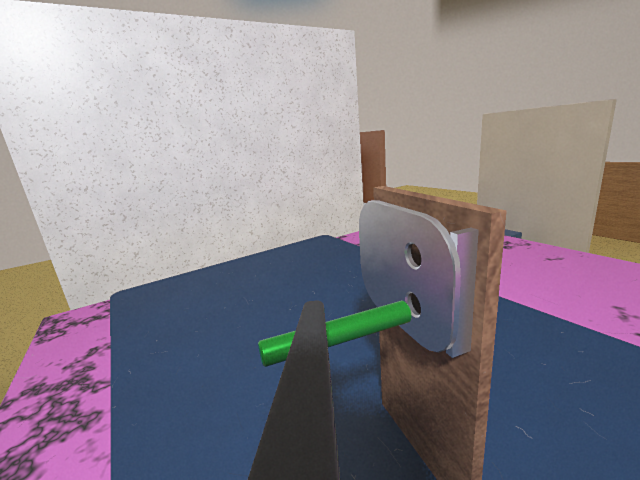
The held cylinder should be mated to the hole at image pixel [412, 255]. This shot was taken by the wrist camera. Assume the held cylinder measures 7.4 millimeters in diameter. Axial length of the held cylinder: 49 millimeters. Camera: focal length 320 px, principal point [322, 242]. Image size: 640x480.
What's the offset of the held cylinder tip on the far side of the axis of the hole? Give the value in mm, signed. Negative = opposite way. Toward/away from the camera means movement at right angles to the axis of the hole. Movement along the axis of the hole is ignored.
-2.4

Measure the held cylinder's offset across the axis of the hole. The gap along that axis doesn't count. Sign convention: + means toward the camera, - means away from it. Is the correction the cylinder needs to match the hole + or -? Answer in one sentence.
The correction is -.

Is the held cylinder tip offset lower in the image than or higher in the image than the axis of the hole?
Lower

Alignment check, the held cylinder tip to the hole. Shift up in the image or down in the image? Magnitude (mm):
Up, 17.5 mm

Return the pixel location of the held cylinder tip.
[406, 311]

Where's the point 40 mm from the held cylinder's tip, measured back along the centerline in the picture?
[289, 345]

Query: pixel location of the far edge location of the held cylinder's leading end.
[401, 311]

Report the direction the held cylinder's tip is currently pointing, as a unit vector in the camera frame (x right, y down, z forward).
[0.93, -0.19, 0.31]

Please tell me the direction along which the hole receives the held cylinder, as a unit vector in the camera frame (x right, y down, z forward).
[0.93, -0.19, 0.31]

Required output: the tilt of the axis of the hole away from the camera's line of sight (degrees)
57.2°

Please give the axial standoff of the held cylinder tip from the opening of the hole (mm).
10.5 mm

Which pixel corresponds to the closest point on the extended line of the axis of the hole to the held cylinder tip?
[387, 262]

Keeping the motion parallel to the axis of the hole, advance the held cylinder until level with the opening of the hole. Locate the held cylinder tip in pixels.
[432, 303]
